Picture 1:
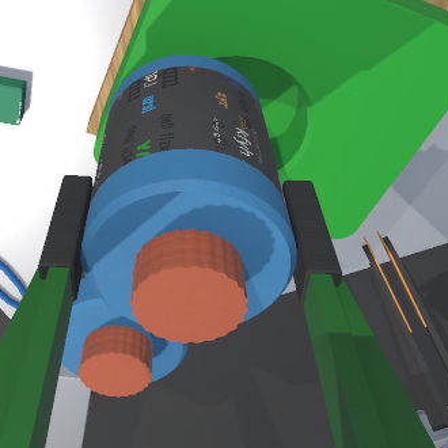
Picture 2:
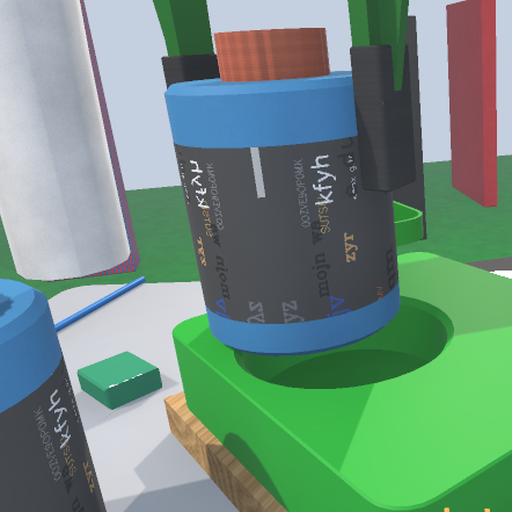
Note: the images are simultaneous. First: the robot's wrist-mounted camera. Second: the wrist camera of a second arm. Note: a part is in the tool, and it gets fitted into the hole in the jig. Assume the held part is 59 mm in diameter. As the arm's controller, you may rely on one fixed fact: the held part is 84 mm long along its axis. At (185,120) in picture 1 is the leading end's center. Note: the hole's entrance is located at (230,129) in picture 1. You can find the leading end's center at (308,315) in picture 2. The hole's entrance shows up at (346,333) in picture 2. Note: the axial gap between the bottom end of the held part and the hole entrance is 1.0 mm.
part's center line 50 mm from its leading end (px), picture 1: (187,211)
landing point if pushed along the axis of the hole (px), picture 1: (184,118)
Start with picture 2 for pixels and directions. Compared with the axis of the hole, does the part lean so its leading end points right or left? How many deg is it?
0°
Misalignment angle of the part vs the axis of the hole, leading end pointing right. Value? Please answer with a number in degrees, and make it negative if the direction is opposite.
0
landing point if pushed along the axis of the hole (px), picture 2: (308,317)
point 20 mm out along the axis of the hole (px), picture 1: (235,161)
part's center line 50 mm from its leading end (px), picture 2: (287,156)
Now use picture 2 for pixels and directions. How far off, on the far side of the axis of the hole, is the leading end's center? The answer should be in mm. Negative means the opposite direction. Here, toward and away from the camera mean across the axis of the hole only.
+15.2
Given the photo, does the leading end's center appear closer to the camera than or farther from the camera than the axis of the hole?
farther
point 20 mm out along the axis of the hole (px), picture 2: (339,270)
